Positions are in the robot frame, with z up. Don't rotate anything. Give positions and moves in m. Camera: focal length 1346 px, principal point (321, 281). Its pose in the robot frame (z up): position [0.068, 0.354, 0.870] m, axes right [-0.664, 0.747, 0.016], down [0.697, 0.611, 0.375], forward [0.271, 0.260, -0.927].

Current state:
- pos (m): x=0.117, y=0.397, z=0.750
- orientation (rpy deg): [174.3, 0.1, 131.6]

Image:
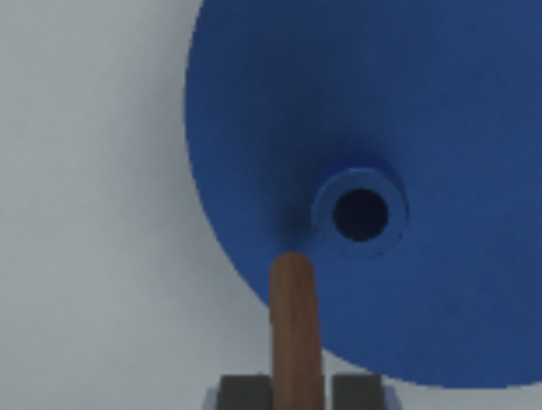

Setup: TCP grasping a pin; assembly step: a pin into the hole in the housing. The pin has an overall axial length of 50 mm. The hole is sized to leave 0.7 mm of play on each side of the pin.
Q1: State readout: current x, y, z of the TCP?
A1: x=0.117, y=0.397, z=0.750
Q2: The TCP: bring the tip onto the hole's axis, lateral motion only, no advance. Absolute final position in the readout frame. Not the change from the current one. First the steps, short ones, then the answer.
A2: Now at x=0.117, y=0.397, z=0.750
Move by x=-0.011, y=0.002, z=0.000
x: 0.117 - 0.011 = 0.106
y: 0.397 + 0.002 = 0.399
z: 0.750 + 0.000 = 0.750
Final answer: x=0.106, y=0.399, z=0.750
